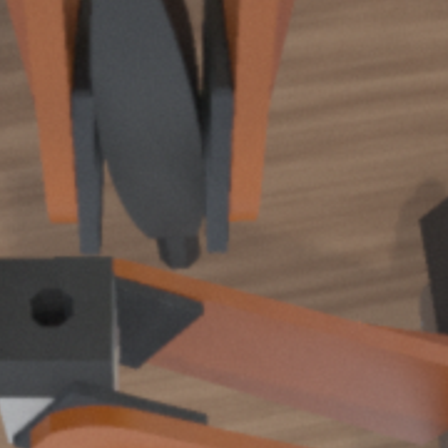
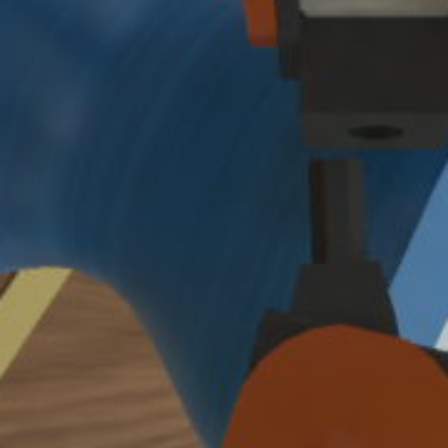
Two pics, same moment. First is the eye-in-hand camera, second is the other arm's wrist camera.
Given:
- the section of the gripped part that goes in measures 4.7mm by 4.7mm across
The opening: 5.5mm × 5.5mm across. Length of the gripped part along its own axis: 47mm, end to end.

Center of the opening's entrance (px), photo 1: (51,307)
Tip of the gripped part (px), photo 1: (180,252)
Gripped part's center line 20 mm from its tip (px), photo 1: (161,152)
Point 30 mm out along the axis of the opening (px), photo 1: (27,150)
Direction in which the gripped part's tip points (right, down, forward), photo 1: [0.12, 0.53, 0.84]
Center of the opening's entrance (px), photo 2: (376,132)
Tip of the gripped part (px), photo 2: (336,161)
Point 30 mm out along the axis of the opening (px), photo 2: (376,433)
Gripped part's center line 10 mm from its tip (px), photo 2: (341,277)
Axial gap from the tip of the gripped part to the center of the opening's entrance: 6 mm
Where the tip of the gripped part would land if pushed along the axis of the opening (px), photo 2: (336,89)
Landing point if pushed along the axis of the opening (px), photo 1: (179,282)

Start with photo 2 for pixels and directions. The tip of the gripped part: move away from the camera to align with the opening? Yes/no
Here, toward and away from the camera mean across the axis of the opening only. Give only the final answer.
Yes

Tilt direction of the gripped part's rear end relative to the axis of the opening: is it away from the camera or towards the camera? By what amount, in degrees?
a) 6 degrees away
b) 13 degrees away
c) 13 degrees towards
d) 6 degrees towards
a

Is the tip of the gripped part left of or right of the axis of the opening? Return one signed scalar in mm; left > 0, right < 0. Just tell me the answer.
4

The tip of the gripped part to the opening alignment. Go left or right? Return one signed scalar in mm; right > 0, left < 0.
4

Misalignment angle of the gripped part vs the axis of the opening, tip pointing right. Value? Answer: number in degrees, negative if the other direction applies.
-3

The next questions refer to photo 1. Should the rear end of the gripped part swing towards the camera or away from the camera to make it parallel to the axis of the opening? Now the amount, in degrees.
2 degrees away

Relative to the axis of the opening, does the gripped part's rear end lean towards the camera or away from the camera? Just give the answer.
Towards

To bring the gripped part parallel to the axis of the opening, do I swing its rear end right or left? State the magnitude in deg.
7 degrees right

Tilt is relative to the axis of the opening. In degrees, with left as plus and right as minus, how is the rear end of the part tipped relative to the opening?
+7°
